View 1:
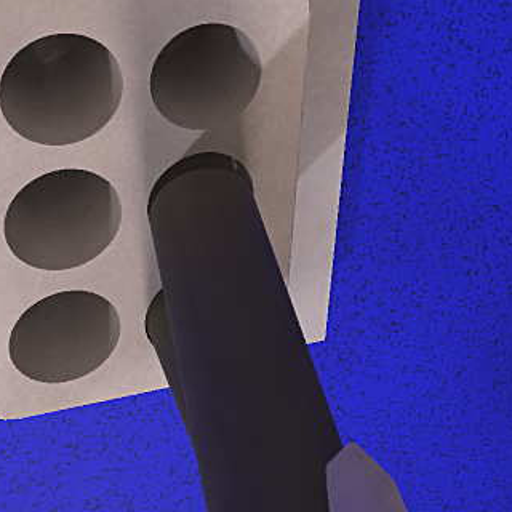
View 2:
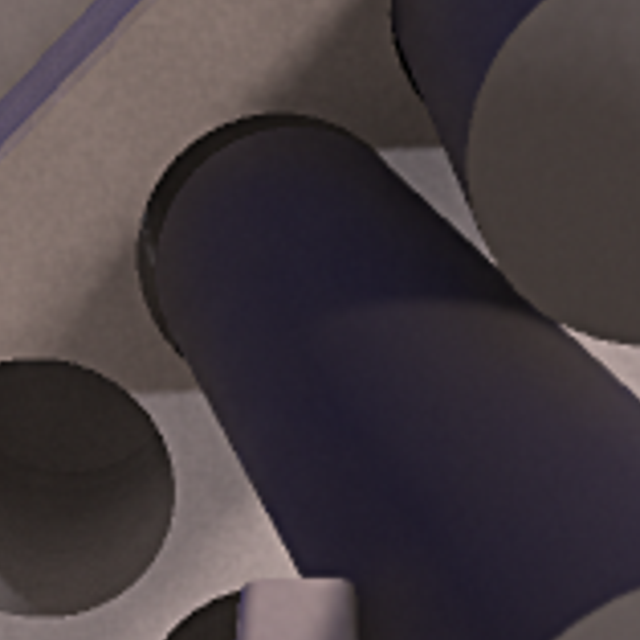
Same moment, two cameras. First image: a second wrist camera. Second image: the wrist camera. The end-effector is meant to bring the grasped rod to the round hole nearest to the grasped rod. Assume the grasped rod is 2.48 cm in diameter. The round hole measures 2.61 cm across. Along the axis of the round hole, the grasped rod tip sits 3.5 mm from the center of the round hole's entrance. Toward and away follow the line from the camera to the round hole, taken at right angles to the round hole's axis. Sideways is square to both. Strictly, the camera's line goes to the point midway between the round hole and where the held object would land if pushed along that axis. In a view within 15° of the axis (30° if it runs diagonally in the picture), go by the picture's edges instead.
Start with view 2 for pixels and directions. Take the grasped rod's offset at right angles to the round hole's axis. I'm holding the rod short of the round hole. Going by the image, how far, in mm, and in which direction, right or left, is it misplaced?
1.0 mm, right
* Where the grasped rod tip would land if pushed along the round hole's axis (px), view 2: [289, 256]
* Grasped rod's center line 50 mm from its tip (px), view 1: [248, 377]
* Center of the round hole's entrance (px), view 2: [278, 257]
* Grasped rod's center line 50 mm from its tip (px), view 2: [418, 432]
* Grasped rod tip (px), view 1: [202, 212]
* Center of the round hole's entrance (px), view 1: [201, 201]
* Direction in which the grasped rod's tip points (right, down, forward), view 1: [-0.25, -0.46, 0.85]
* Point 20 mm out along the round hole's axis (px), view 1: [227, 248]
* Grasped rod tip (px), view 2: [290, 265]
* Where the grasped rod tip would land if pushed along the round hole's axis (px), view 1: [198, 204]
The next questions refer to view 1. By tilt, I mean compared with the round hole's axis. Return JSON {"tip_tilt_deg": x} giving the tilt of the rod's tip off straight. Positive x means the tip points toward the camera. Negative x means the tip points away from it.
{"tip_tilt_deg": 3}
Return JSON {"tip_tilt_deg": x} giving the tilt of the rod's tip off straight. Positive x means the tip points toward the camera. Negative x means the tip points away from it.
{"tip_tilt_deg": 3}
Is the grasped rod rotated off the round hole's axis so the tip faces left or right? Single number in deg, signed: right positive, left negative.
+9
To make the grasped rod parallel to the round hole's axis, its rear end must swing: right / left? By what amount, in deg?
Right, 9°
